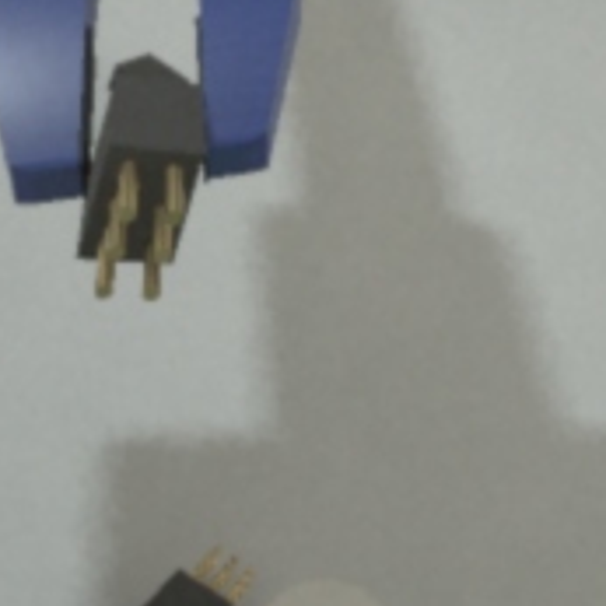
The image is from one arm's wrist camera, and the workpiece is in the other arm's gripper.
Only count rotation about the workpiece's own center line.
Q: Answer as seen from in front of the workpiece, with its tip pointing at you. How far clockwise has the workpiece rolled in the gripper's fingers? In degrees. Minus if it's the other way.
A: 16
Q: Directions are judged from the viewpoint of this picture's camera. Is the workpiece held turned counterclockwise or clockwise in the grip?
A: Clockwise
